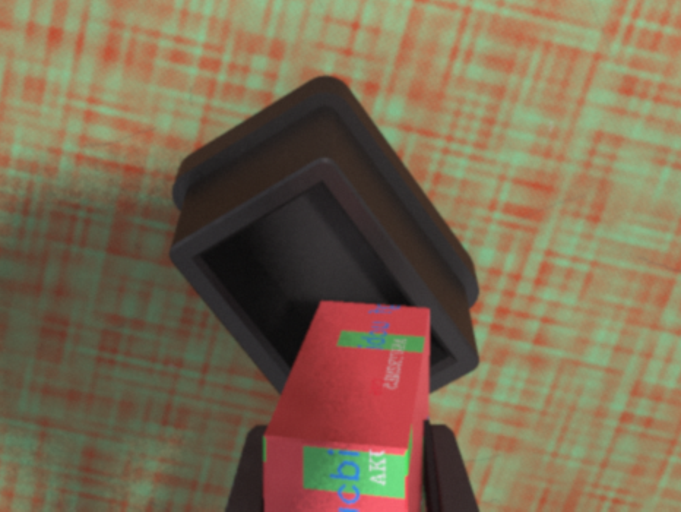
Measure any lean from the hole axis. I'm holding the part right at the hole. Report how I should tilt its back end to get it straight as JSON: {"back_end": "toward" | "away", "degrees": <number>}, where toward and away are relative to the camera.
{"back_end": "away", "degrees": 14}

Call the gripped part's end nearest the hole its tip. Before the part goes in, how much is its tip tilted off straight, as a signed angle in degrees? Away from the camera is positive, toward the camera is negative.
+14°

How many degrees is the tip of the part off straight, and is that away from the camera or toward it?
14°, away from the camera

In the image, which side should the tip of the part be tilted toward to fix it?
Left

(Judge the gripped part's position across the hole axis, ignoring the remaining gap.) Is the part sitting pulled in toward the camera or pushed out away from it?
Pushed out away from the camera, 4.6 mm.

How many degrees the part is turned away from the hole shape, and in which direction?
33° clockwise

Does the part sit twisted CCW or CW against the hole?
It sits twisted 33° CW.

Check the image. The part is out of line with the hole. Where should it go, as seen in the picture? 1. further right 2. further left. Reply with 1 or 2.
2

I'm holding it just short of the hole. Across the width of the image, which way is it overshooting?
To the right.

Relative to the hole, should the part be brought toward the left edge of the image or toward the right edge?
It should be brought toward the left edge.
